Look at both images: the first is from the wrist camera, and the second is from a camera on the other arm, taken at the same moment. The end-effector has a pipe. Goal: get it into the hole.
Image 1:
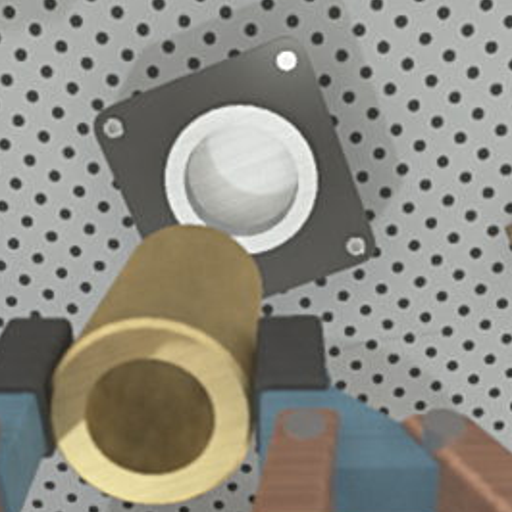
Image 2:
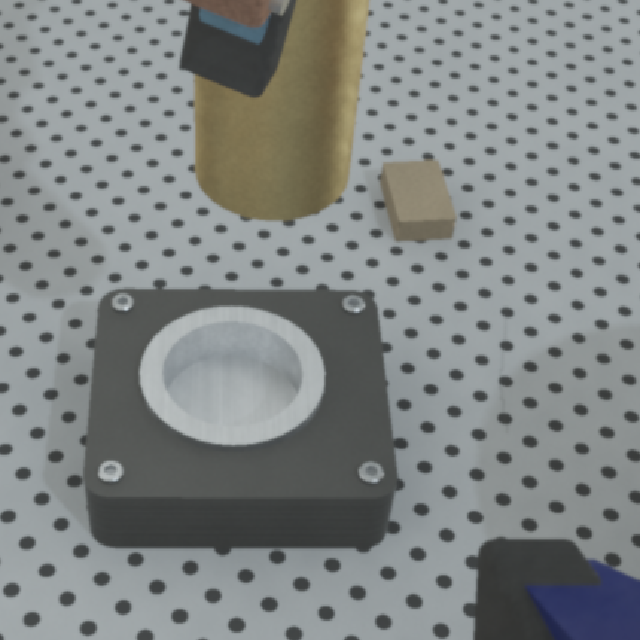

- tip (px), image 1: (191, 291)
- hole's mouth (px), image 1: (241, 181)
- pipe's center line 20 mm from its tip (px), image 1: (177, 335)
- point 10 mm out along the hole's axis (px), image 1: (239, 189)
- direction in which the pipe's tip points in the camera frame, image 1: [0.01, -0.26, 0.97]
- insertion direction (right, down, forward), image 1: [0.01, -0.26, 0.96]
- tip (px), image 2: (272, 169)
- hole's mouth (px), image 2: (232, 372)
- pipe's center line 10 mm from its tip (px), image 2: (274, 120)
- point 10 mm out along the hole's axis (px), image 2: (233, 339)
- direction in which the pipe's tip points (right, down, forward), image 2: [-0.02, 0.65, 0.76]
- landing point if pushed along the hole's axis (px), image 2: (259, 403)
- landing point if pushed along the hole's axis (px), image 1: (217, 212)

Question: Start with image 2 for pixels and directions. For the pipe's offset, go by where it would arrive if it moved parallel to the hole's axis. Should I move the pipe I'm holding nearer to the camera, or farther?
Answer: I should move it farther.

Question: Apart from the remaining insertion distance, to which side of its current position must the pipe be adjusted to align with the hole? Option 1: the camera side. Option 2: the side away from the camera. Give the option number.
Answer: 2

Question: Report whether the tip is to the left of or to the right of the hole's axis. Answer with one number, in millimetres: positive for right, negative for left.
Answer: 5.8
